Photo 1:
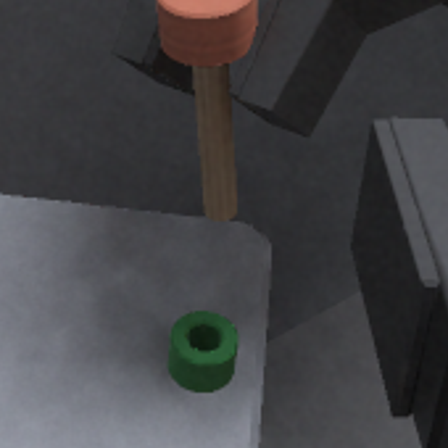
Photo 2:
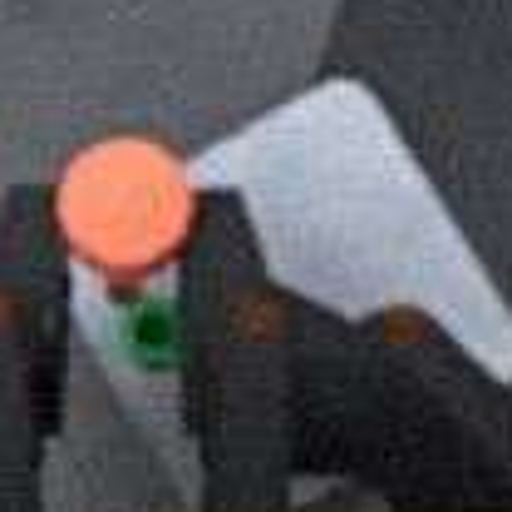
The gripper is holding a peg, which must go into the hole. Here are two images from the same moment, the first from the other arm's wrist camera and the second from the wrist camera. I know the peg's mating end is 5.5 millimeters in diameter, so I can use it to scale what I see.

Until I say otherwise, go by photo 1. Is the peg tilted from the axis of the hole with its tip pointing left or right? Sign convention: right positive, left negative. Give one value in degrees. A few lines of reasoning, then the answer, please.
Tip at (220, 210)
30 mm back along its center line: (210, 61)
If it were straight, that would be at (238, 70)
The difference has a component of 29.0 px left
At about 6.82 px/mm, that's 29.0 / 6.82 = 4.3 mm
Its back end leans asin(4.3 / 30) = 8° that way, so its tip points right
Answer: 8
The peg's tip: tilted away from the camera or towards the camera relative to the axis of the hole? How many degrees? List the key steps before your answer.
Tip at (220, 210)
30 mm back along its center line: (210, 61)
If it were straight, that would be at (238, 70)
The difference has a component of 7.4 px away from the camera
At about 4.46 px/mm, that's 7.4 / 4.46 = 1.7 mm
Its back end leans asin(1.7 / 30) = 3° that way, so its tip points towards the camera
Answer: towards, 3°
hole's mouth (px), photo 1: (204, 336)
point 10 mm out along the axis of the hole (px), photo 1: (209, 301)
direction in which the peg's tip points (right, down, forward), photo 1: [0.11, 0.73, 0.67]
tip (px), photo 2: (124, 289)
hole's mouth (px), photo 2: (153, 329)
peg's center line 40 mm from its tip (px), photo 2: (125, 208)
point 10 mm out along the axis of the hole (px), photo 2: (145, 319)
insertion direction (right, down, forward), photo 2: [0.13, 0.23, 0.97]
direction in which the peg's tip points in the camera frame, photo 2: [-0.02, 0.25, 0.97]
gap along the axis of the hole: 33.9 mm
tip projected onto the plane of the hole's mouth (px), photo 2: (153, 329)
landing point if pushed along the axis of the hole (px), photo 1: (204, 336)
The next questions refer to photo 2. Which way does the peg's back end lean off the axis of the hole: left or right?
right
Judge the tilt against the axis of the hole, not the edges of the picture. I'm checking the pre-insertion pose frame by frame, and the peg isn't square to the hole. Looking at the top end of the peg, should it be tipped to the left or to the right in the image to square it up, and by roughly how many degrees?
To the left, about 9°
